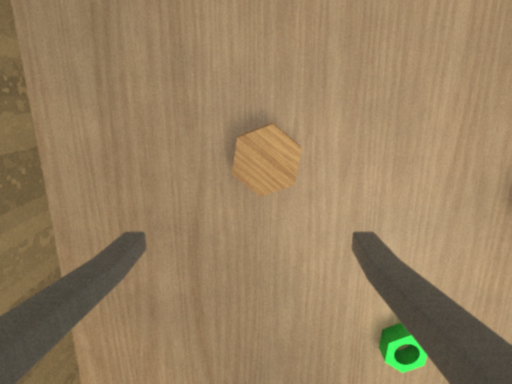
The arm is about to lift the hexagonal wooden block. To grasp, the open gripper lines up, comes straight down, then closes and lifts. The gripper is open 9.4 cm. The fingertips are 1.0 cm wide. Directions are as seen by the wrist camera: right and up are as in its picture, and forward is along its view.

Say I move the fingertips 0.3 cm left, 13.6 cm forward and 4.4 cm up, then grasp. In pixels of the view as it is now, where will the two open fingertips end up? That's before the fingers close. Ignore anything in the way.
(193, 167) and (302, 167)

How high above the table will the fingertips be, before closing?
1.0 cm

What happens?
It's held firmly, and lifts cleanly.
